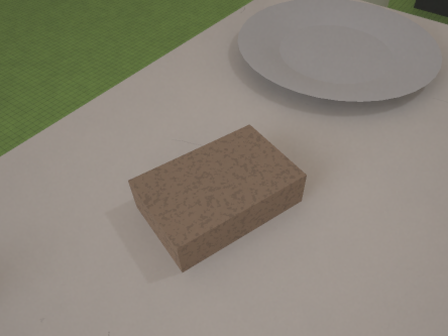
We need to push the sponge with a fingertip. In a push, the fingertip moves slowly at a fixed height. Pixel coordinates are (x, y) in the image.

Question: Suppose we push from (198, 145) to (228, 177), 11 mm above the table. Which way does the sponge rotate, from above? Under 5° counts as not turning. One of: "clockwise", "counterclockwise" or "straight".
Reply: clockwise
